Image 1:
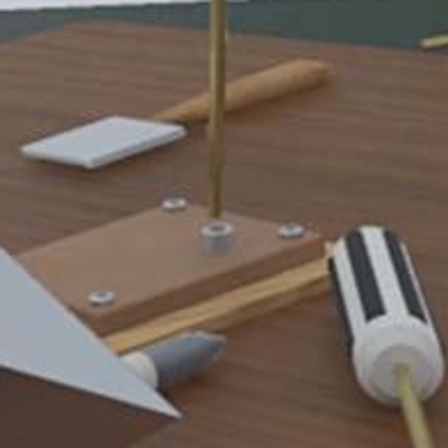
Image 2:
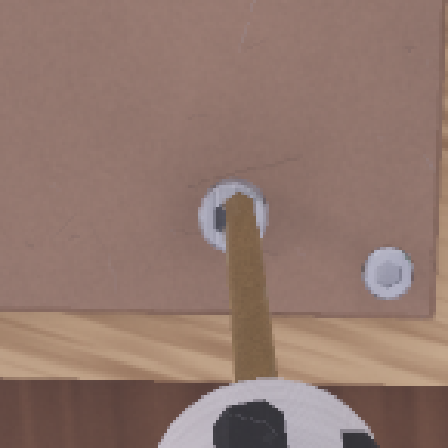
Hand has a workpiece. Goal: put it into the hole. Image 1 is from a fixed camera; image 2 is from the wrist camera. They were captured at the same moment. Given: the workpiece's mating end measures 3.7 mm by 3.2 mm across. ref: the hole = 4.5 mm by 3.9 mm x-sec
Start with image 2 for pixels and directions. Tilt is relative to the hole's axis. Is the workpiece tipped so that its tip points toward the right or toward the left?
Its tip points toward the left.
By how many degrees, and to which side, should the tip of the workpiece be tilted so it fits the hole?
3° to the right
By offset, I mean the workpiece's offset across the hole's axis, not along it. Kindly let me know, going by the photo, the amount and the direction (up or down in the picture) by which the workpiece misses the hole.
Up, 1.6 mm
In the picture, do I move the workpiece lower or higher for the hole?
Move it lower in the picture.
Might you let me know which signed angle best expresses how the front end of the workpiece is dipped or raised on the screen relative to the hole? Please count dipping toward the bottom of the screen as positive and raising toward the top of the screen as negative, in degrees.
-7°
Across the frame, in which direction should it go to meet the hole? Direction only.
left
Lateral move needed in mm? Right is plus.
-0.8 mm
